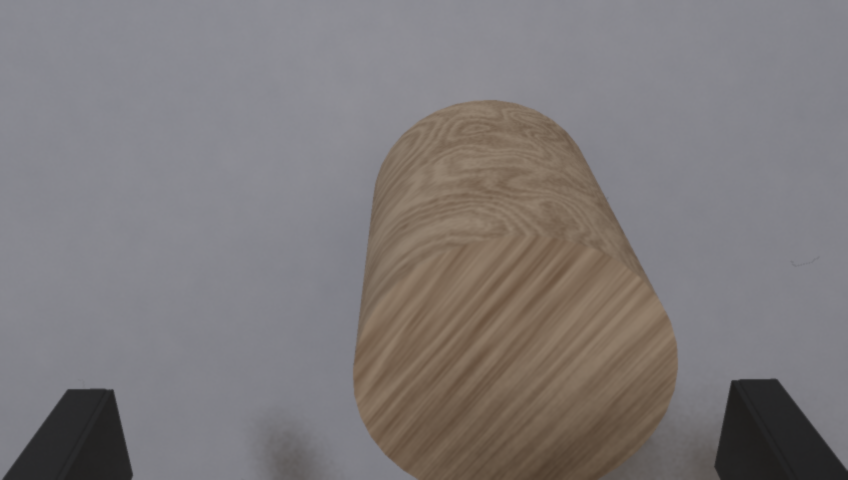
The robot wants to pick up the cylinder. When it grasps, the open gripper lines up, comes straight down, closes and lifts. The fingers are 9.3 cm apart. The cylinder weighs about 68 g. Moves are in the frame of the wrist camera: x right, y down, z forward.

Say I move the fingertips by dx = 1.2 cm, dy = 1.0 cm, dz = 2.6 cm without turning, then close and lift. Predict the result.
It slips out as the fingers close.

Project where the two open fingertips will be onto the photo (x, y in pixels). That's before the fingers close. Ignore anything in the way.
(242, 451) and (737, 443)
